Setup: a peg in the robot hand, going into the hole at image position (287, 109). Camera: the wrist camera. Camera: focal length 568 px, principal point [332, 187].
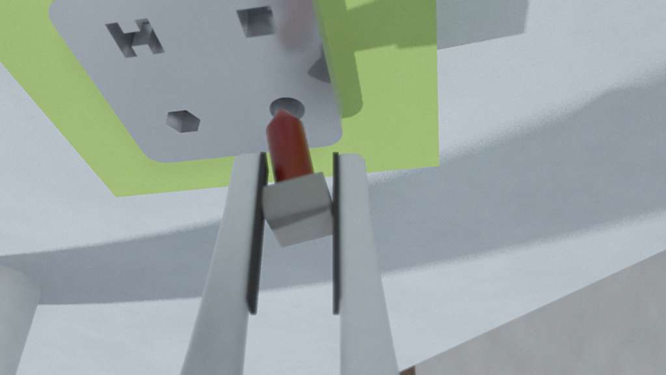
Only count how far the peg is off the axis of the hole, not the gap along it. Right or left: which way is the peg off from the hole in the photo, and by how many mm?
Left, 1.4 mm
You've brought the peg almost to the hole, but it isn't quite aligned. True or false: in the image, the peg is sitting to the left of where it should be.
True
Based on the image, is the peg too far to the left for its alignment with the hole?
Yes
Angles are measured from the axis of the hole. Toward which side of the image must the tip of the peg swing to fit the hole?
Right
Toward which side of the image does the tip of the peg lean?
Left
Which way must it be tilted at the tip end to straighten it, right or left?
right
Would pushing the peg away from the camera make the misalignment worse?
No
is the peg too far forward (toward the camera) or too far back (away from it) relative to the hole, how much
too far forward, 11.0 mm
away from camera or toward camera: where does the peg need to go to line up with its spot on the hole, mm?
away from camera, 11.0 mm
